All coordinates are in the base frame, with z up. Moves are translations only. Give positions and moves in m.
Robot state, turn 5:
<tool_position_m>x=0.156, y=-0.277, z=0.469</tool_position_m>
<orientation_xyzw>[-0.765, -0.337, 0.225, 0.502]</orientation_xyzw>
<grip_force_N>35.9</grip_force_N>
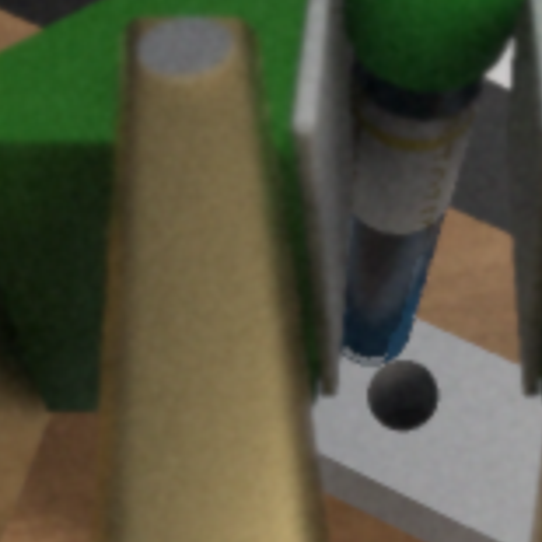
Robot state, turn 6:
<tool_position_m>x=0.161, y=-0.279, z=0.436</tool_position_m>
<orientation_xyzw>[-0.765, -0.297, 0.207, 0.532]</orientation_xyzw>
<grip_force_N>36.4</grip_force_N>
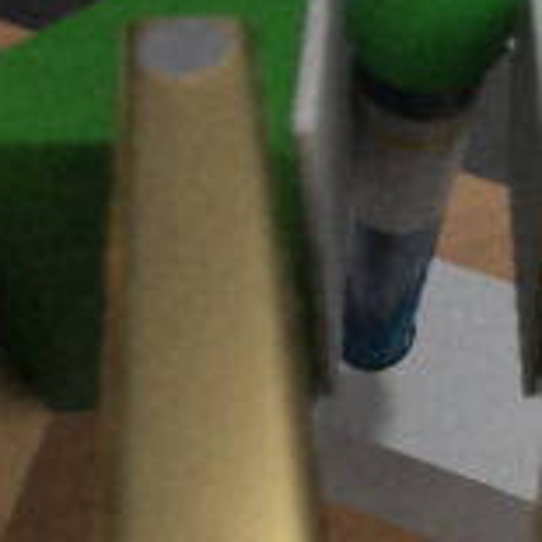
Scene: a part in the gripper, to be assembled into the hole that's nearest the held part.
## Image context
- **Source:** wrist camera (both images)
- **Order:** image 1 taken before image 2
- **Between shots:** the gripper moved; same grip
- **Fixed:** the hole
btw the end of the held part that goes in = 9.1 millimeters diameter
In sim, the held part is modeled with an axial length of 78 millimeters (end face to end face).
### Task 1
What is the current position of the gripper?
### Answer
x=0.161, y=-0.279, z=0.436
